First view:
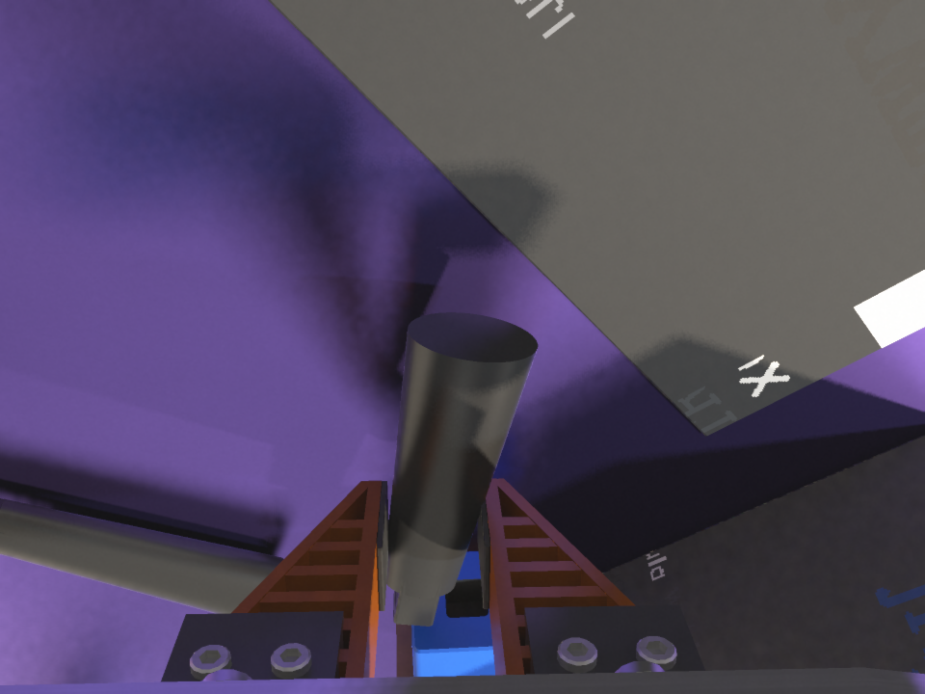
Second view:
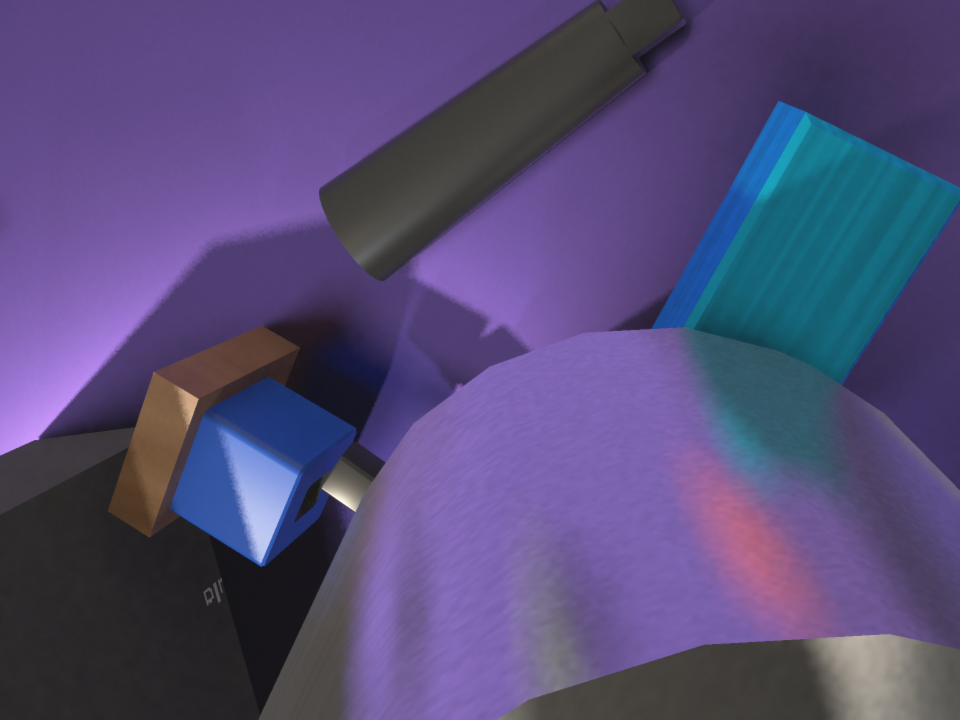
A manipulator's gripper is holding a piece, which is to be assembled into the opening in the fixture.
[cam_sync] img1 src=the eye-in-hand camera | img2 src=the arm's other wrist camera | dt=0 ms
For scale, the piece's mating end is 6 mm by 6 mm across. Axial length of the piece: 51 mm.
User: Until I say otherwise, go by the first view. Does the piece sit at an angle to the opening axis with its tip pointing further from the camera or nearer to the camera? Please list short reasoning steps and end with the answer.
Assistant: Tip at (413, 609)
50 mm back along its center line: (472, 342)
If it were straight, that would be at (401, 377)
The difference has a component of 40.4 px further from the camera
At about 6.15 px/mm, that's 40.4 / 6.15 = 6.6 mm
Its rear end leans asin(6.6 / 50) = 8° that way, so its tip points nearer to the camera
So: nearer
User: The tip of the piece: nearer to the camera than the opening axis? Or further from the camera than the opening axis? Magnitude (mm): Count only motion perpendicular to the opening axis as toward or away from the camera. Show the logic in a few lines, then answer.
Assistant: The first view: tip at (413, 609), opening at (466, 598)
The second view: tip at (337, 463), opening at (312, 496)
Let g be the gap along the axis, d the offset away from the first view's camera, and s the offset to the right in the first view
s ≈ -8.1 mm
In the first view it looks -1.9 mm out along the axis: 0.51 g + 0.86 d + 0.05 s = -1.9
In the second view it looks 0.5 mm out along the axis: 0.97 g + 0.2 d + 0.12 s = 0.5
Solving: g = 2.1 mm, d = -3.0 mm
So: nearer, 3.0 mm
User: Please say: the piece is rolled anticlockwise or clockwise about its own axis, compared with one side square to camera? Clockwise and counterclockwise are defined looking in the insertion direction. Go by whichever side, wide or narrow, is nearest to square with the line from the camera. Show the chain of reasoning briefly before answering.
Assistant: Across its tip, its midline runs from (393, 607) to (432, 610)
Square to the camera, that would run from (393, 604) to (432, 613)
So it's rolled about 10° anticlockwise
So: anticlockwise
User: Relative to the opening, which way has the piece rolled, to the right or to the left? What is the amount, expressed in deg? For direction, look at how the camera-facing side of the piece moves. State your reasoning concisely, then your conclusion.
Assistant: Across its tip, its midline runs from (393, 607) to (432, 610)
Matched to the opening, that would run from (393, 608) to (432, 610)
So it's rolled about 2° to the left
So: left, 2°
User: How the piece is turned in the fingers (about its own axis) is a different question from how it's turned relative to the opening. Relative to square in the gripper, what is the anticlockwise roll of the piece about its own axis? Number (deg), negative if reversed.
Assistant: 0
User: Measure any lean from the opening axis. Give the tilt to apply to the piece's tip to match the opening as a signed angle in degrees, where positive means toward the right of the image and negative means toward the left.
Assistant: +9°
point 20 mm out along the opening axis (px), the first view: (468, 522)
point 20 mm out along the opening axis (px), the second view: (435, 571)
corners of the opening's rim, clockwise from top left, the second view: (309, 486), (330, 469), (315, 505), (293, 524)
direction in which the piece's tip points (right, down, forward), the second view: [-0.82, -0.58, -0.01]
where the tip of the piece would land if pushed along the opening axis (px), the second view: (323, 455)
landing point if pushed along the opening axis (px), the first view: (413, 616)
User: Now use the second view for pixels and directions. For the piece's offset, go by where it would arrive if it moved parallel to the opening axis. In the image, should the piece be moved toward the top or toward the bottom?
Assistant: Bottom
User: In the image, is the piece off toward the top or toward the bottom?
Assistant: Top
